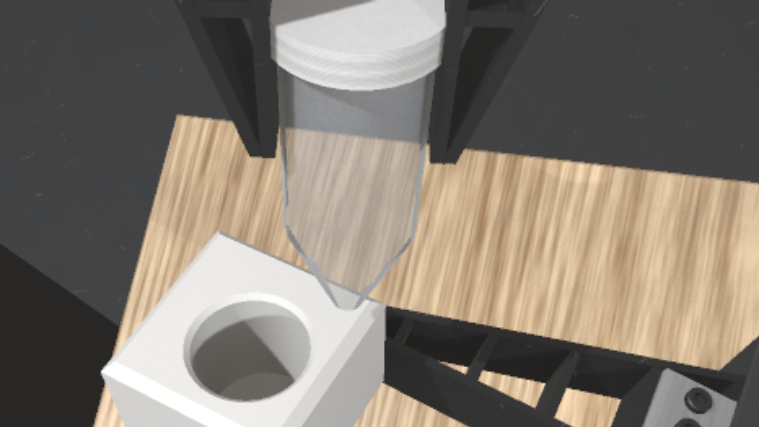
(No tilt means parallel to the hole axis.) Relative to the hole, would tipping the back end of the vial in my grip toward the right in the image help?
No

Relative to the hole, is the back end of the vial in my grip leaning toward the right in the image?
Yes

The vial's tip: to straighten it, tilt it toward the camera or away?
Away, by 3°.

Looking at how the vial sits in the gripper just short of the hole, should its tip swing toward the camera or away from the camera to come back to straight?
Its tip should swing 3° away from the camera.

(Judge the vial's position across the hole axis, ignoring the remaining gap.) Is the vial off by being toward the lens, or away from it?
Away from the lens, 1.9 mm.

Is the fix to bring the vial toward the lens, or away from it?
Toward the lens, 1.9 mm.

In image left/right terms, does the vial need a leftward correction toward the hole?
Yes

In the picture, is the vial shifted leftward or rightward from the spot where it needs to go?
It's shifted rightward.
